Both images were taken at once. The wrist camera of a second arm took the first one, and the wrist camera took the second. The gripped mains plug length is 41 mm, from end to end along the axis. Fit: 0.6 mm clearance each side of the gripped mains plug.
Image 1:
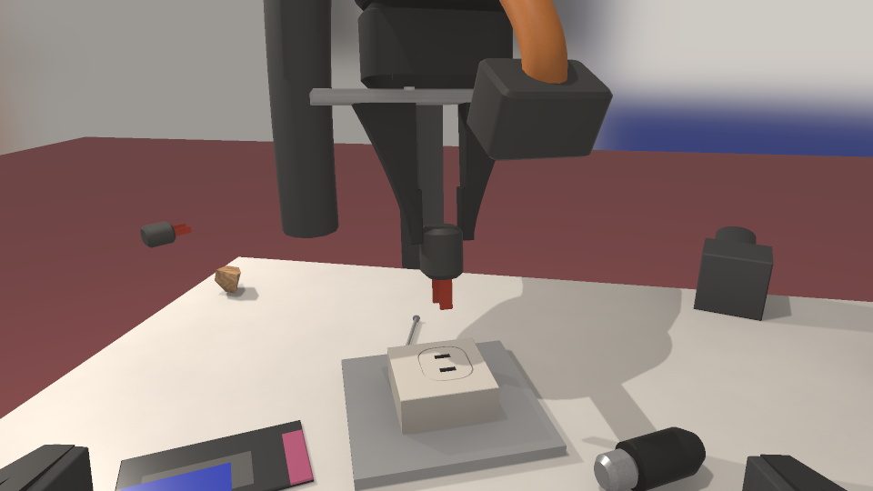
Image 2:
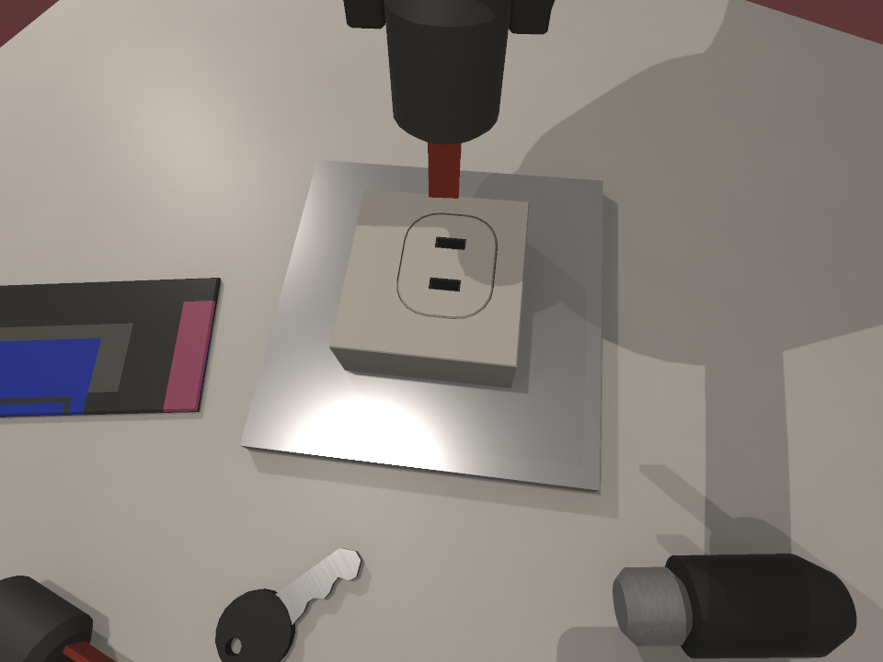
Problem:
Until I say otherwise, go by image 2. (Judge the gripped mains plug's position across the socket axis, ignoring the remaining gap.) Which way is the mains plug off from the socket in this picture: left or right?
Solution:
right

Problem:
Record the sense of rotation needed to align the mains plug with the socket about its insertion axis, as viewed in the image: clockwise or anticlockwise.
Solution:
clockwise

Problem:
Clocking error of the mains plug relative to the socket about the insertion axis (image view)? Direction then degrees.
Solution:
CCW 4 deg

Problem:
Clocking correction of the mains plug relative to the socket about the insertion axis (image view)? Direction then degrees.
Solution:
CW 4 deg

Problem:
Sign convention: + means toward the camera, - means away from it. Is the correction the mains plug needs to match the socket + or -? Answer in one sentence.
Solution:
The correction is +.

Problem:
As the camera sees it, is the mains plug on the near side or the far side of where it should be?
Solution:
the far side

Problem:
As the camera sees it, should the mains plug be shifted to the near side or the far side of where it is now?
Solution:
the near side

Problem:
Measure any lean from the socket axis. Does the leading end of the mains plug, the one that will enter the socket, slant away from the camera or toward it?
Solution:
toward

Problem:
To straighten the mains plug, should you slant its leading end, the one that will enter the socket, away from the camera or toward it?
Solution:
away

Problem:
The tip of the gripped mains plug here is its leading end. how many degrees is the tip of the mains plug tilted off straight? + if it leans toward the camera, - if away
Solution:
+10°

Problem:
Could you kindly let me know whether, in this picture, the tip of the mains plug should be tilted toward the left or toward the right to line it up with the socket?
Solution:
The tip should be tilted toward the right.

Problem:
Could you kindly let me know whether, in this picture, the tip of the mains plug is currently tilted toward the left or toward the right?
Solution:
The tip is tilted toward the left.
